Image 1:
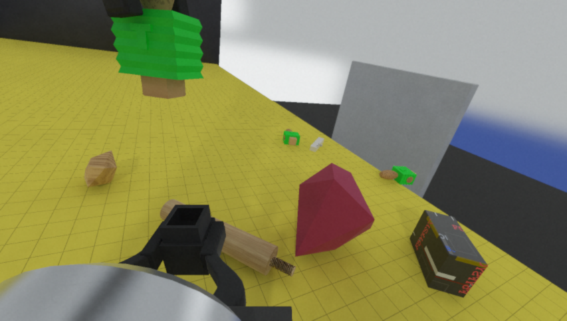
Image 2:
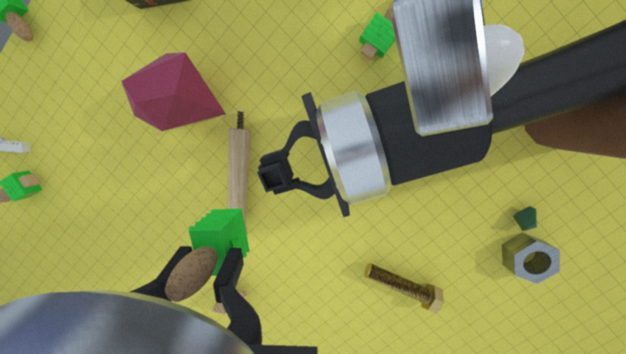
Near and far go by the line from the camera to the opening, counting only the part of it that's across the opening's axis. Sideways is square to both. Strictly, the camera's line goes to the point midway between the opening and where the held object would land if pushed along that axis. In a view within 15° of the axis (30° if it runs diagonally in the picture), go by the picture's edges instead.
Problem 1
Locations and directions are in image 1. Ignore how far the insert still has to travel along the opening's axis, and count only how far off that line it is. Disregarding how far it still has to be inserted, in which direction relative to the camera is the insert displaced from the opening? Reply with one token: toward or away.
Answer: away

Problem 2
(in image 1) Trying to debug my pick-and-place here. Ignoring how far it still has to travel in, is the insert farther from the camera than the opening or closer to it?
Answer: Farther

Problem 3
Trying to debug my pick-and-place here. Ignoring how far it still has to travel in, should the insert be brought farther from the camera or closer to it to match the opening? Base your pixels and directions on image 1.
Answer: Closer

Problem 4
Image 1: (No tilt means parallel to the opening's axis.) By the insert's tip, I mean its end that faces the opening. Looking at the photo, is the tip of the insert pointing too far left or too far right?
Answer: It's pointing too far left.

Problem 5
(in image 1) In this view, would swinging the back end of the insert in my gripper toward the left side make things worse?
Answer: No

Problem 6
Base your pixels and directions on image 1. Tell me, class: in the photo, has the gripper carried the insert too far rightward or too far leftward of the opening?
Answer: It has carried it too far rightward.

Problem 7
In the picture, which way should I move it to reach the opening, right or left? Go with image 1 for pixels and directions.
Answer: left

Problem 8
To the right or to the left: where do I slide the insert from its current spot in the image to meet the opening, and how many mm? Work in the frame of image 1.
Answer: To the left, 2 mm
